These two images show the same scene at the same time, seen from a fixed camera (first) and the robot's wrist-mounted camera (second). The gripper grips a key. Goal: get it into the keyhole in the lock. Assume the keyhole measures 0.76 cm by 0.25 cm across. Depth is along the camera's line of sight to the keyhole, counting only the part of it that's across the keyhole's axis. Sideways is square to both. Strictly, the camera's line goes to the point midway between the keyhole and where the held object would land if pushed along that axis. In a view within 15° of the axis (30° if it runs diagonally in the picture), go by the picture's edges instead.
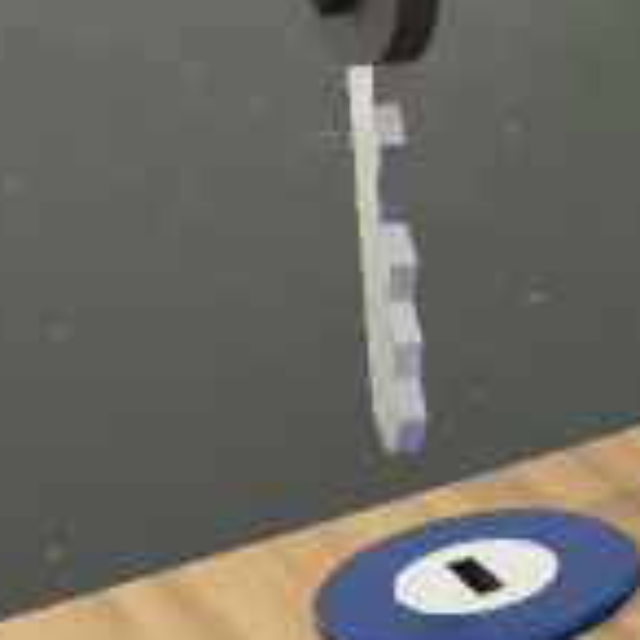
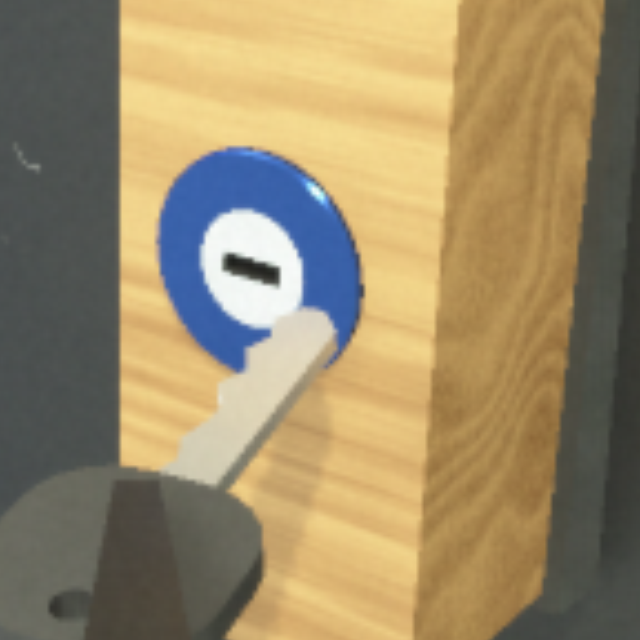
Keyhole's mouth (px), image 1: [475, 576]
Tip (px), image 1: [402, 449]
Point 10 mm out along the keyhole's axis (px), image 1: [454, 461]
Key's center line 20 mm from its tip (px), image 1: [385, 202]
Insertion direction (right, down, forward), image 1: [0.12, 0.86, 0.49]
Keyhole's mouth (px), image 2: [251, 269]
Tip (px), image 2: [315, 318]
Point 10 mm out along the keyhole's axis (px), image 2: [197, 298]
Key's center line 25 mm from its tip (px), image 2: [205, 455]
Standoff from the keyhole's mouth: 6.9 mm
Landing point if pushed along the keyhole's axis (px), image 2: [351, 297]
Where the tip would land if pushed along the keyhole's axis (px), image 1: [417, 526]

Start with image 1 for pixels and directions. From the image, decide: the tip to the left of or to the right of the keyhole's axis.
Left

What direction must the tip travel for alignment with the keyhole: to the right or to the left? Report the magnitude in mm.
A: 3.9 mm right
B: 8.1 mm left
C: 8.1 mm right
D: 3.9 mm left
A

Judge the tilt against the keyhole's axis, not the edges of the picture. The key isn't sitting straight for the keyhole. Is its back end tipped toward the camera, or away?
Away

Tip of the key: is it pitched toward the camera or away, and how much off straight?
Toward, 12°

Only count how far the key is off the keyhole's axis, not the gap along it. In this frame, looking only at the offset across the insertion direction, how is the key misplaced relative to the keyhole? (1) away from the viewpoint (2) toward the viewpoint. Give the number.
1

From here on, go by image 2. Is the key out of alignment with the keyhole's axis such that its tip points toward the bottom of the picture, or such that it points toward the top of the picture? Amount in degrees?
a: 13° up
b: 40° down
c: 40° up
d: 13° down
a

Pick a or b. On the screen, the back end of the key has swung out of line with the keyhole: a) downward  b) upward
a
